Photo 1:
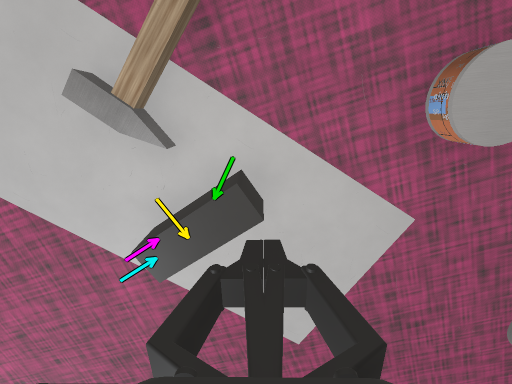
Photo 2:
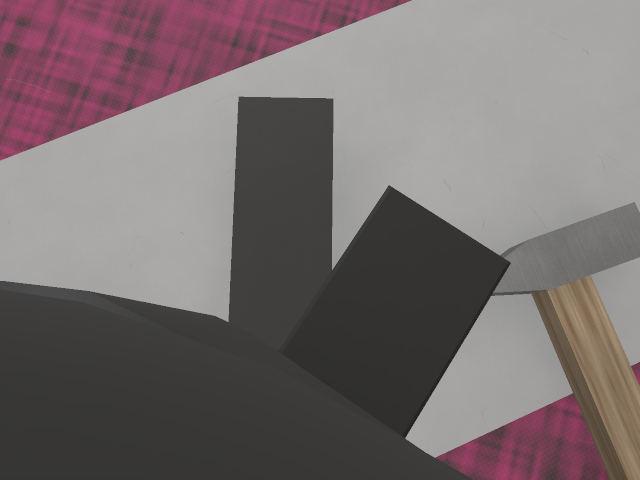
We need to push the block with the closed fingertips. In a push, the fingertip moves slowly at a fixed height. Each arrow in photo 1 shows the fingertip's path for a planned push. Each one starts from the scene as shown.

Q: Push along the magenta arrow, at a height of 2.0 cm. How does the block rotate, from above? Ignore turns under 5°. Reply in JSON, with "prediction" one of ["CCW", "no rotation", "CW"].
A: {"prediction": "no rotation"}

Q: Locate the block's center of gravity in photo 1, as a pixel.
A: (201, 224)

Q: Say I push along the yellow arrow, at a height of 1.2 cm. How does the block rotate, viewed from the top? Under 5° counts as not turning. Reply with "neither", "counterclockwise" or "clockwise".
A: counterclockwise
